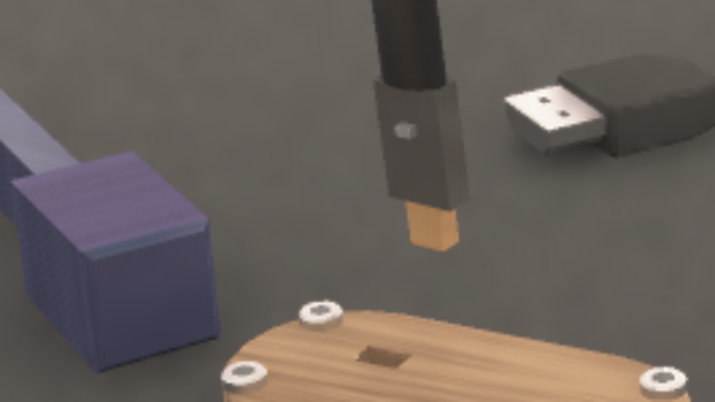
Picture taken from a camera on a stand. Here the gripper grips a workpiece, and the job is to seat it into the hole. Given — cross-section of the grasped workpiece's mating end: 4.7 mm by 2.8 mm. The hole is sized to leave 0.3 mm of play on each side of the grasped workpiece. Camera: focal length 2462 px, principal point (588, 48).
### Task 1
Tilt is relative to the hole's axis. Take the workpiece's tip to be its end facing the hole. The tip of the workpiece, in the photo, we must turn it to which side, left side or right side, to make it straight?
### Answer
left

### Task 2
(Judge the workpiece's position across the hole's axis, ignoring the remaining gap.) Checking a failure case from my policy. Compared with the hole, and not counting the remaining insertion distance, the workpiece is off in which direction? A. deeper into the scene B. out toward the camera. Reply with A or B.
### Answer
A

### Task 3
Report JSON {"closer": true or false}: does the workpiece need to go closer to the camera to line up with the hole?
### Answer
{"closer": true}

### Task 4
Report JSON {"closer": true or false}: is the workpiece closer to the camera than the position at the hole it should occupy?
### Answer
{"closer": false}

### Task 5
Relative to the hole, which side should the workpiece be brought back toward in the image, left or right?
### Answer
Left
